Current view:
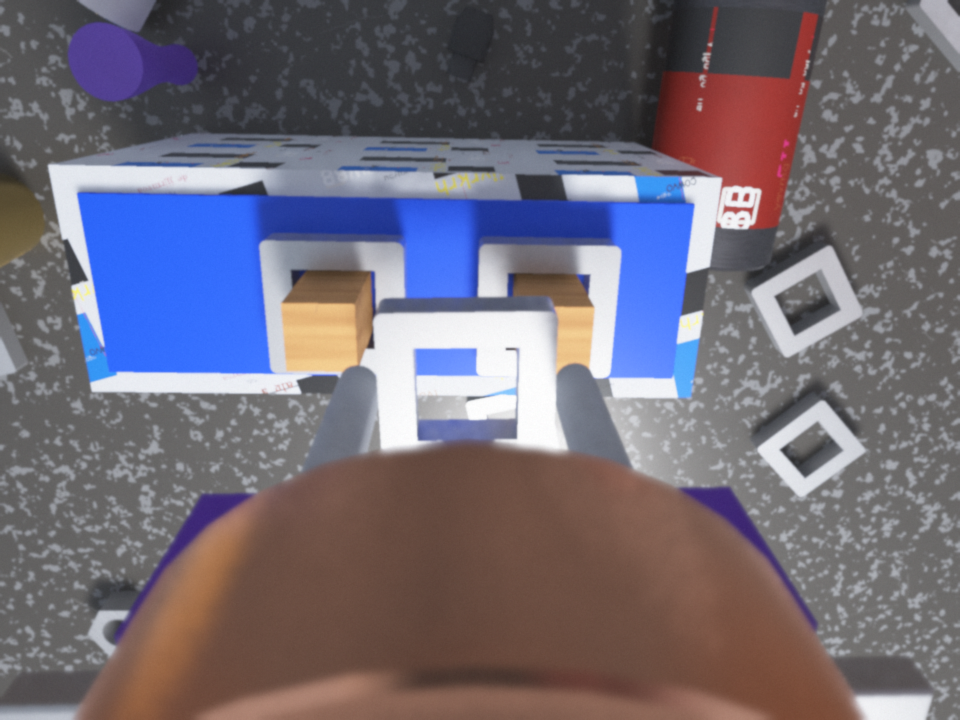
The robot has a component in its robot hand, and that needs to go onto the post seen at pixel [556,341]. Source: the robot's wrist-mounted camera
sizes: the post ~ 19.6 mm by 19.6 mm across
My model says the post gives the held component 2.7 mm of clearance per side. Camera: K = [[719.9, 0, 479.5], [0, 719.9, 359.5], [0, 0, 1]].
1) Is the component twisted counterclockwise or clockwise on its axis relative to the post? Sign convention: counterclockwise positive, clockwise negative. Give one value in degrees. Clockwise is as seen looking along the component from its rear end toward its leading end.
1
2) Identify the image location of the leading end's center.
(466, 375)
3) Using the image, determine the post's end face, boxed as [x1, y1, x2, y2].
[519, 306, 595, 374]
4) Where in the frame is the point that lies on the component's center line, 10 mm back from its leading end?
(466, 393)
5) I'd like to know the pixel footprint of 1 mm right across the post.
3.7
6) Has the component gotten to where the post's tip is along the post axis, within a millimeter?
No
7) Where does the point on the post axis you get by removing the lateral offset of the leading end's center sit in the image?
(564, 364)
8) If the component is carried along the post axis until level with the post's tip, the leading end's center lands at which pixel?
(466, 351)
